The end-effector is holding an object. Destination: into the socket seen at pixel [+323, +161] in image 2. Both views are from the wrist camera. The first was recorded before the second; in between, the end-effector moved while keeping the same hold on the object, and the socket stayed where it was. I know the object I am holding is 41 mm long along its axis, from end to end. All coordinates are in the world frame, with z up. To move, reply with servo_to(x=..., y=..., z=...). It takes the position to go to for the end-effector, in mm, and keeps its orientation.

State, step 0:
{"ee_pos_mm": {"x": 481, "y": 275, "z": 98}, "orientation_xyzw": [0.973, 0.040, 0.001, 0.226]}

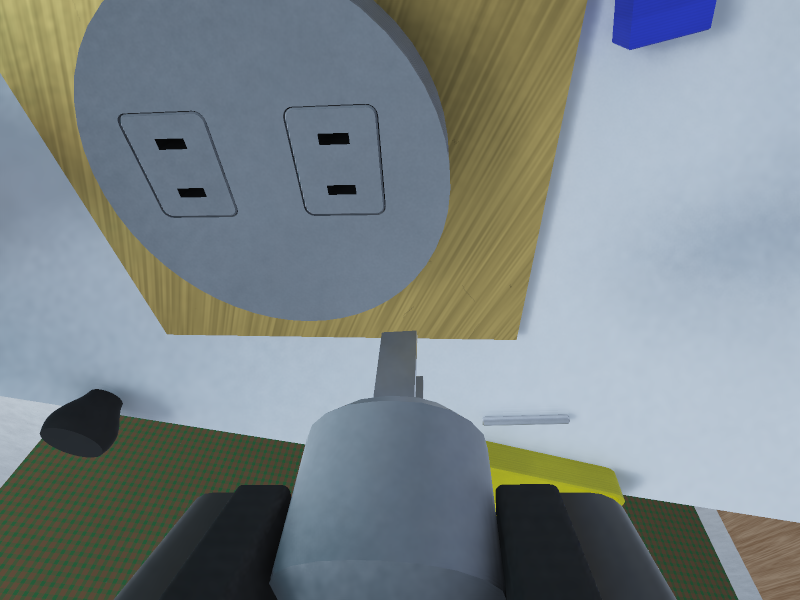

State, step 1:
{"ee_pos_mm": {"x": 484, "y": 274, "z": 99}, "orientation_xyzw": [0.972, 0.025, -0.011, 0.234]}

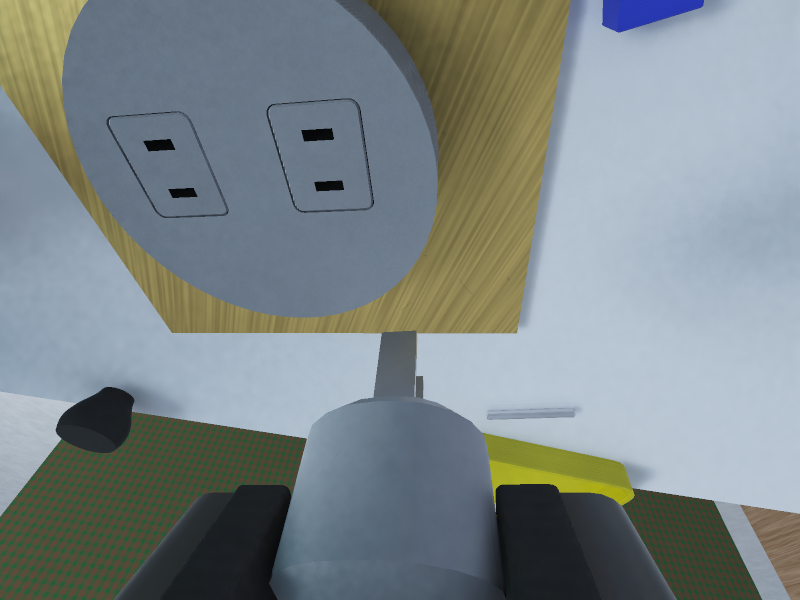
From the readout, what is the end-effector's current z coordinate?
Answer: 99

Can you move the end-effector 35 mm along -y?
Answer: servo_to(x=484, y=239, z=99)

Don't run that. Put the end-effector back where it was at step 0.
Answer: servo_to(x=481, y=275, z=98)
